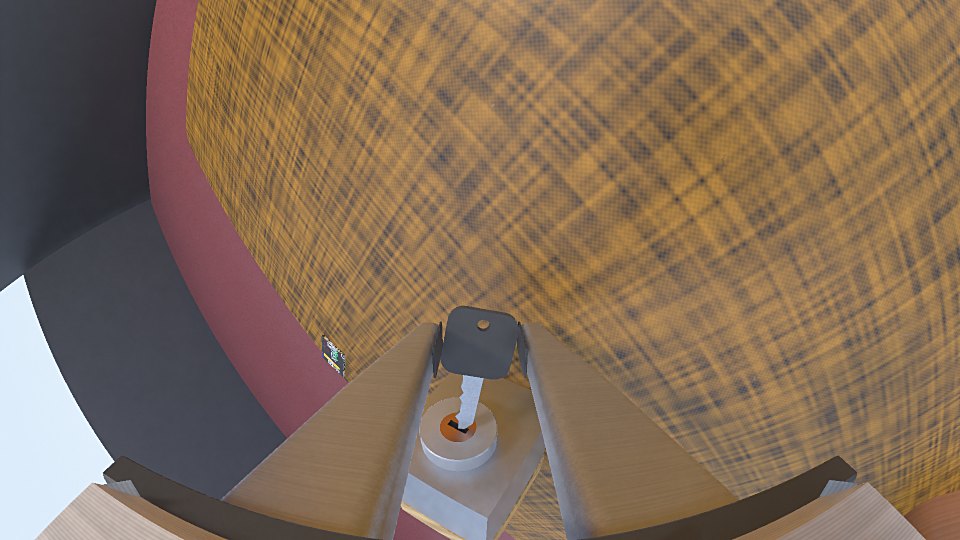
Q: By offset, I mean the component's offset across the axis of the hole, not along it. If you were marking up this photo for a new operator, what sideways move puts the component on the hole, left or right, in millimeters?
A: Left, 1 mm
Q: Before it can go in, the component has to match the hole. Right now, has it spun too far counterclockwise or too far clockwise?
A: counterclockwise
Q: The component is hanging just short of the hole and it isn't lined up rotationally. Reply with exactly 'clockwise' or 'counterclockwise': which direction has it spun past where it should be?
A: counterclockwise
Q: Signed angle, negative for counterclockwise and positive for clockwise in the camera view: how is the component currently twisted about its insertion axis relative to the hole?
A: -31.0°
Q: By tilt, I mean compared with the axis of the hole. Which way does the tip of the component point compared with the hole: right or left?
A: Left
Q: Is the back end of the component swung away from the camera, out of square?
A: Yes
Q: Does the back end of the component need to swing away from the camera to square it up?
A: No
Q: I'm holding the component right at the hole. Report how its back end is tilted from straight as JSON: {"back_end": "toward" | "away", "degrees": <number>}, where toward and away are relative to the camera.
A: {"back_end": "away", "degrees": 19.6}
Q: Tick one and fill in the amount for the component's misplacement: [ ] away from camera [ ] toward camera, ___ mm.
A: Toward camera, 1 mm
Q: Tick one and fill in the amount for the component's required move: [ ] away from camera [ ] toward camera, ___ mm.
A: Away from camera, 1 mm
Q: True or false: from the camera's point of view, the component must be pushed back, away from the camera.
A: True
